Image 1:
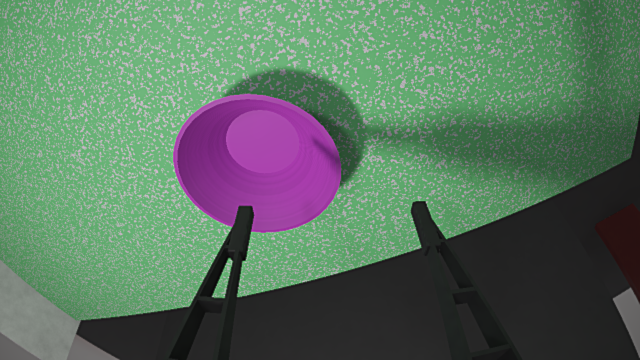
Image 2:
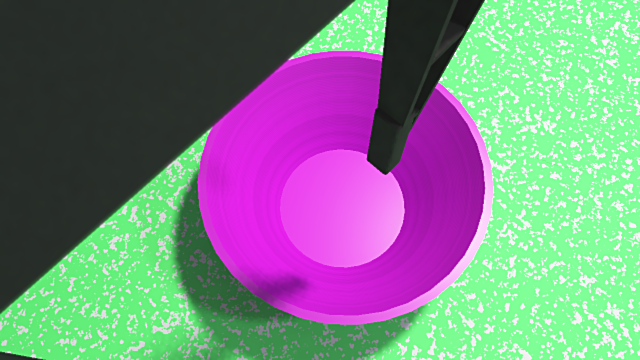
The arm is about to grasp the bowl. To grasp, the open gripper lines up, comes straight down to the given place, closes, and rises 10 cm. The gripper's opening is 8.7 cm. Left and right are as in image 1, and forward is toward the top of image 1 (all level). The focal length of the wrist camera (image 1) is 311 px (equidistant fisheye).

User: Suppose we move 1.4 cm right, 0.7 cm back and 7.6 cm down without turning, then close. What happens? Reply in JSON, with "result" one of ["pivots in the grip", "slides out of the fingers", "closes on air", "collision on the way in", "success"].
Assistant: {"result": "pivots in the grip"}
